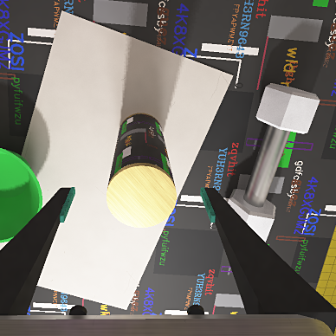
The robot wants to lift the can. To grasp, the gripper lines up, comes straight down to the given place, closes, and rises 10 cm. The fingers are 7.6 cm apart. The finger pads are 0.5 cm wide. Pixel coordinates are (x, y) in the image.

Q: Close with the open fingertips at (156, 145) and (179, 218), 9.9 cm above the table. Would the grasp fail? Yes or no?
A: Yes
